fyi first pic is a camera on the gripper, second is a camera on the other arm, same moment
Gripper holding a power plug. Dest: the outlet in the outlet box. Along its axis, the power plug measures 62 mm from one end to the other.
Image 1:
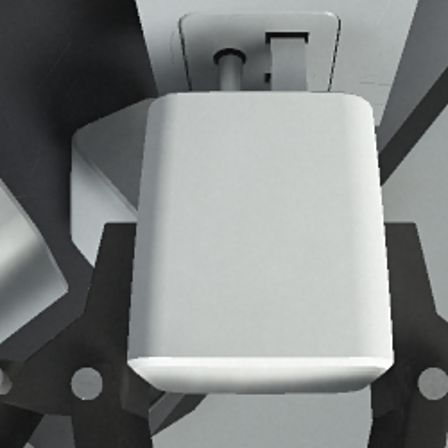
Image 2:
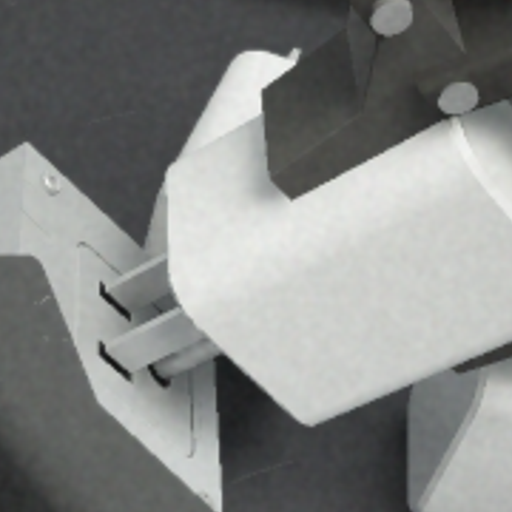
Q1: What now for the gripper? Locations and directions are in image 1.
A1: It's lined up and straight, so guide it straight in.
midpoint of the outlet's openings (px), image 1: [259, 58]
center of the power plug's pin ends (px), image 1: [260, 60]
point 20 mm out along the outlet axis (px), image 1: [260, 143]
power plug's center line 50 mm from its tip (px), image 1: [260, 306]
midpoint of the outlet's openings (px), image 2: [135, 349]
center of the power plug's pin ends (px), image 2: [136, 346]
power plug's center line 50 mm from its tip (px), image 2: [431, 200]
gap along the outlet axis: 0.2 mm
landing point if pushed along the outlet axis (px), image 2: [135, 347]
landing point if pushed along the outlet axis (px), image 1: [260, 59]
